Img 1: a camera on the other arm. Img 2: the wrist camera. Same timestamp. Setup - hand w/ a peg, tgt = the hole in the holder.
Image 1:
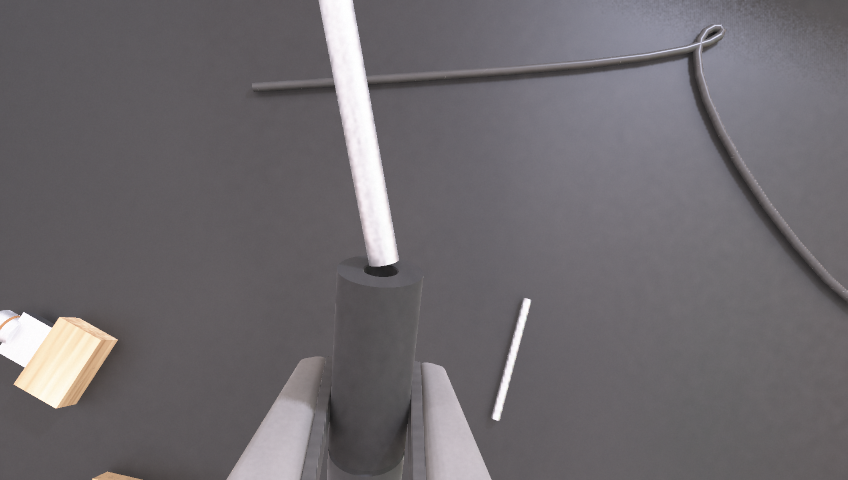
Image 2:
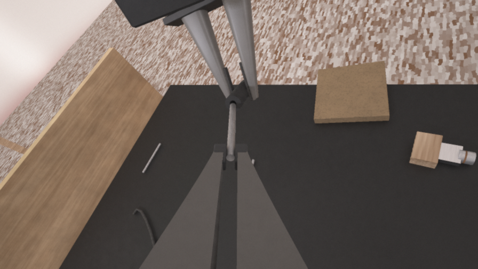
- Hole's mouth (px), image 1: (380, 269)
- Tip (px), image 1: (384, 262)
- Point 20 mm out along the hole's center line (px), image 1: (389, 152)
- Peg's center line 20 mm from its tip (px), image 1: (362, 145)
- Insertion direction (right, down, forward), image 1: [-0.10, 0.95, 0.30]
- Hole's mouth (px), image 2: (233, 103)
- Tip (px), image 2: (232, 105)
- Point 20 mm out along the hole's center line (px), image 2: (225, 113)
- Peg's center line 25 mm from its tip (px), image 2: (232, 119)
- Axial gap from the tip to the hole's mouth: 0.9 mm
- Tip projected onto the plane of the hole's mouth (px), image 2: (233, 105)
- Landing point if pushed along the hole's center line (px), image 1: (383, 266)
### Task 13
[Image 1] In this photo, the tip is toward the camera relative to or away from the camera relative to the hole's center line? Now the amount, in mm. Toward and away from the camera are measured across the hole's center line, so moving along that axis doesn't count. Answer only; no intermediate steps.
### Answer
1.5 mm away
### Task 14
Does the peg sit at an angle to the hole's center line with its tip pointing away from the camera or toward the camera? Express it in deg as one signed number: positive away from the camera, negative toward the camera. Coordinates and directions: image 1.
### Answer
-7
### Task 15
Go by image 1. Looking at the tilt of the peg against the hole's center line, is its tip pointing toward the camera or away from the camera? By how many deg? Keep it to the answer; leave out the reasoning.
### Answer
7 deg toward
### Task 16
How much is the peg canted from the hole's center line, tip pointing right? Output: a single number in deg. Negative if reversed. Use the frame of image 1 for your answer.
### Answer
15
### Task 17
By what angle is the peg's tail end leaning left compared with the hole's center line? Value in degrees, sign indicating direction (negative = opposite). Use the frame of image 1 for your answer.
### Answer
15
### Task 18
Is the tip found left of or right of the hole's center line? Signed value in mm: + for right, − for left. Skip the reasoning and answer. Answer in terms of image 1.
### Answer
0.5
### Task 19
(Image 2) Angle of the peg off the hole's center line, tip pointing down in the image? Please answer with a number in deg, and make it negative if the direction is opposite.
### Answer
-1
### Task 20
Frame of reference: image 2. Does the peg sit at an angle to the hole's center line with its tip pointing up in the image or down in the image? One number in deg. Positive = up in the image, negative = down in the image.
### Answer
1
